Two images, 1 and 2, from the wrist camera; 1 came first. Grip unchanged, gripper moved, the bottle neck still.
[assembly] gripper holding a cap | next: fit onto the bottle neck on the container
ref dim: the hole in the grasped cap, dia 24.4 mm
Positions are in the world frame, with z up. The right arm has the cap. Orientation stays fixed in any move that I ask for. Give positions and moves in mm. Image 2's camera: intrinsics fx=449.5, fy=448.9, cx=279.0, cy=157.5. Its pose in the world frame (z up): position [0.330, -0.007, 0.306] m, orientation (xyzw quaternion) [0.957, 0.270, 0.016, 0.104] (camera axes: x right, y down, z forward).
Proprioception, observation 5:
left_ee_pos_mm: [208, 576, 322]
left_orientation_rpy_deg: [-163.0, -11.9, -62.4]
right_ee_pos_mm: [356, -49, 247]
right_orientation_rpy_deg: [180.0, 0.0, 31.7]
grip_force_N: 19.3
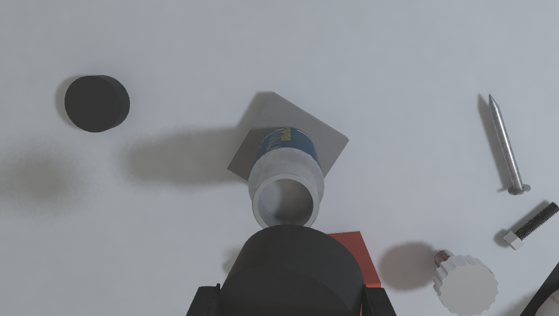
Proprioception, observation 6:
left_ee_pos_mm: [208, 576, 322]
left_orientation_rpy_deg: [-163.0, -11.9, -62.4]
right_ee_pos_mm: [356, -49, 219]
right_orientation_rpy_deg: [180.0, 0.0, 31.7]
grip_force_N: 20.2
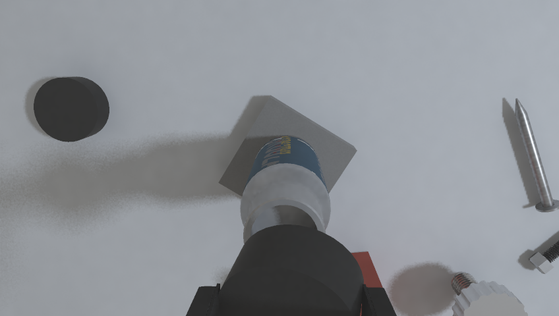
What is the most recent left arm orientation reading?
[-163.0, -11.9, -62.4]
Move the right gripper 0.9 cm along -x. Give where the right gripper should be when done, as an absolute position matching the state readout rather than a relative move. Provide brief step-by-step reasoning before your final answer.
Now at [356, -49, 219]
Move by [-9, 0, 0]
x: 356 - 9 = 347
y: -49 + 0 = -49
z: 219 + 0 = 219
=> [347, -49, 219]
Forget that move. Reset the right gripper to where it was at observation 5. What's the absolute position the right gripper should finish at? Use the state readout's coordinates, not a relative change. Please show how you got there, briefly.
Now at [356, -49, 219]
Move by [0, 0, 28]
x: 356 + 0 = 356
y: -49 + 0 = -49
z: 219 + 28 = 247
=> [356, -49, 247]
